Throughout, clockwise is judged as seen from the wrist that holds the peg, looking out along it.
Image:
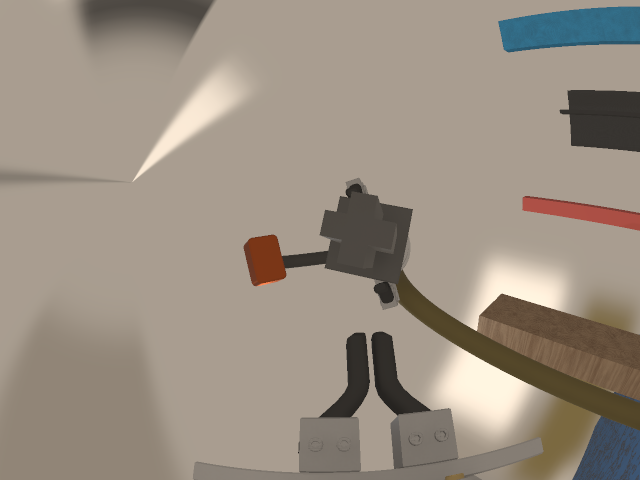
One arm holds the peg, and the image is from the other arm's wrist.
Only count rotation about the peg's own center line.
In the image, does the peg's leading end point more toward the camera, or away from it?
toward
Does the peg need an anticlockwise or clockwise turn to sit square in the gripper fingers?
clockwise
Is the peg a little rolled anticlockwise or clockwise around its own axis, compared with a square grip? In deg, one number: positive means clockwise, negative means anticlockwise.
-28
